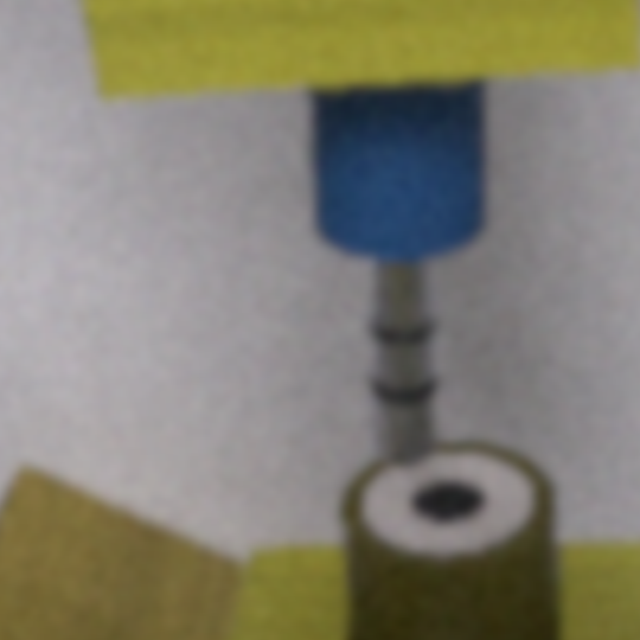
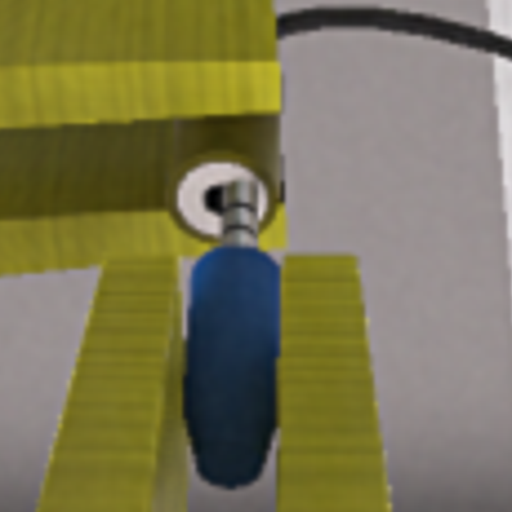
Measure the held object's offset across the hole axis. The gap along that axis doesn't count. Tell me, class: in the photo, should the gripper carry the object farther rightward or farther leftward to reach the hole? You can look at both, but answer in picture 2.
It should carry it farther leftward.
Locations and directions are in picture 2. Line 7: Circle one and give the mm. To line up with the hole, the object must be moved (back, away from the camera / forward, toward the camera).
Back, away from the camera, 2.4 mm
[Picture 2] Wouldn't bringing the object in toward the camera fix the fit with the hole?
No
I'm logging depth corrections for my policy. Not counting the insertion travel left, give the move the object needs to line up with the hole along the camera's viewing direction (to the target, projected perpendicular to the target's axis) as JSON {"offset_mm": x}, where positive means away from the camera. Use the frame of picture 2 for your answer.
{"offset_mm": 2.4}
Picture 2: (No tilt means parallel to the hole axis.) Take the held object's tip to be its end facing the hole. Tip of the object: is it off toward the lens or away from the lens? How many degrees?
Toward the lens, 2°
